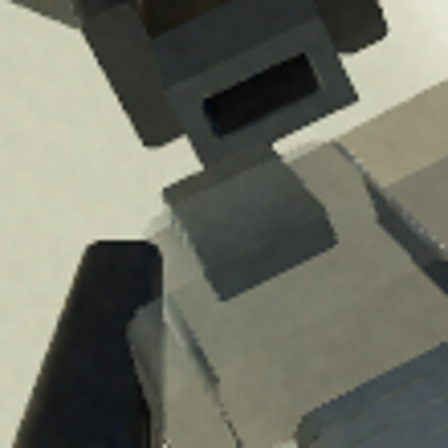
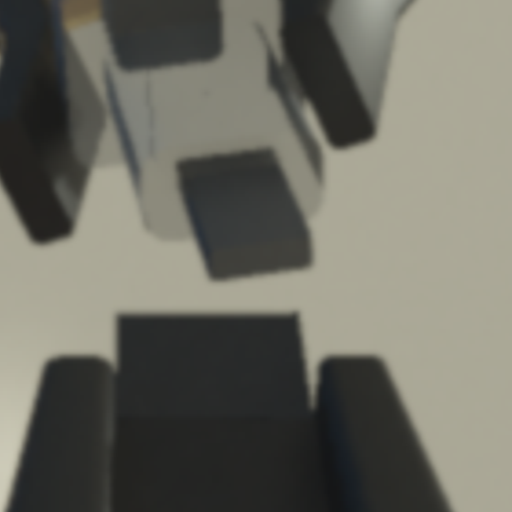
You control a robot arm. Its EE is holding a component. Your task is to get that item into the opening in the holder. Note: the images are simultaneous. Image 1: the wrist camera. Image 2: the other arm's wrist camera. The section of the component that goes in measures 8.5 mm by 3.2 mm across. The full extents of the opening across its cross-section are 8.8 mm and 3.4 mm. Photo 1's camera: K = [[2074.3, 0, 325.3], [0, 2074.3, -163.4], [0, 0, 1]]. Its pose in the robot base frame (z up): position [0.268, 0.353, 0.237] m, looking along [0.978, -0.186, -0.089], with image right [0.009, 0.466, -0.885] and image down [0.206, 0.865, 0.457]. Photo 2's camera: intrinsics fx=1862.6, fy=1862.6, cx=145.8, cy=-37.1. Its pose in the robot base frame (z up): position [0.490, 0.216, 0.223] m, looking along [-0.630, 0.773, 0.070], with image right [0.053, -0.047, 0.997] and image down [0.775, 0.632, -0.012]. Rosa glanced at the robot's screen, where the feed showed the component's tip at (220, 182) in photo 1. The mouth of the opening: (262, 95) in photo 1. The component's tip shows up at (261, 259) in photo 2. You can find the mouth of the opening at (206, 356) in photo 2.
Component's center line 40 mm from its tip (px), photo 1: (399, 427)
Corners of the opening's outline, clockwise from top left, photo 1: (201, 102), (305, 52), (323, 89), (220, 139)
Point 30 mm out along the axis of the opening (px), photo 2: (192, 149)
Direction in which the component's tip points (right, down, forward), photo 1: [-0.28, -0.16, 0.94]
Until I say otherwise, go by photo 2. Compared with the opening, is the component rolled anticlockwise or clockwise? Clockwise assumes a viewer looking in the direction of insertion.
Clockwise
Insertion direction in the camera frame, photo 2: [0.01, 0.41, -0.91]
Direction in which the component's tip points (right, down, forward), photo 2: [0.16, 0.40, -0.90]
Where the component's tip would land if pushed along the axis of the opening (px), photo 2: (273, 353)
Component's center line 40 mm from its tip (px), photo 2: (173, 36)
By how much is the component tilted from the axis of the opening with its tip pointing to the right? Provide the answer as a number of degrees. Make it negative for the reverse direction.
9
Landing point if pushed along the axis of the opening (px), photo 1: (204, 120)
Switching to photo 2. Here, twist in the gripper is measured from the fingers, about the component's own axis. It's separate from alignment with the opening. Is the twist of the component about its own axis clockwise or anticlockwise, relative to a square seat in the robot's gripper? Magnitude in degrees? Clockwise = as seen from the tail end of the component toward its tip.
Anticlockwise, 22°
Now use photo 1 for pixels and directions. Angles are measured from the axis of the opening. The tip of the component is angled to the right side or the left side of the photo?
It is angled to the left side.
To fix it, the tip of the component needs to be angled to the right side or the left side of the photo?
It needs to be angled to the right side.
